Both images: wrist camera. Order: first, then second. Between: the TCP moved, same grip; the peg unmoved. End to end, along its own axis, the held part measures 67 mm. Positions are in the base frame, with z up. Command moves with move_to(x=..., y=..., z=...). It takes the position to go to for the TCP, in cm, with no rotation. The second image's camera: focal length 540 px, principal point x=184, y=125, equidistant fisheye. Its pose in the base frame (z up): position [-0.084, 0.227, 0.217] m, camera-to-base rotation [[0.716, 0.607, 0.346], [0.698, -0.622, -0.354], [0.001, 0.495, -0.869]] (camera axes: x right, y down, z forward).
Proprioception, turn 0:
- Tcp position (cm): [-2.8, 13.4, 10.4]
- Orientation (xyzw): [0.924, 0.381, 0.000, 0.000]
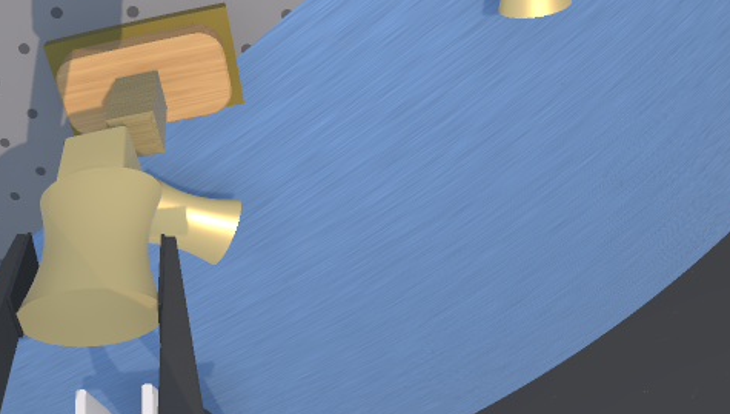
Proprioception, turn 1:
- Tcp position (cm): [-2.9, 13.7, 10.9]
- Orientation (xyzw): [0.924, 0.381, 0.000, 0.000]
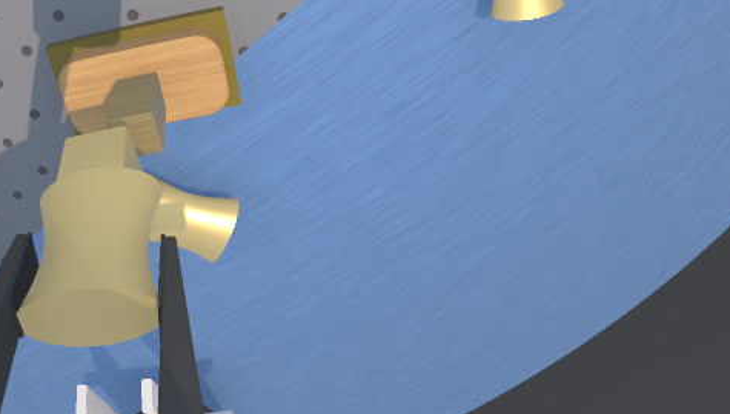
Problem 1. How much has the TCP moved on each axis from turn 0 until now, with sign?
[-0.1, 0.3, 0.5]
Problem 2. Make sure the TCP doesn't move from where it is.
move_to(x=-2.9, y=13.7, z=10.9)
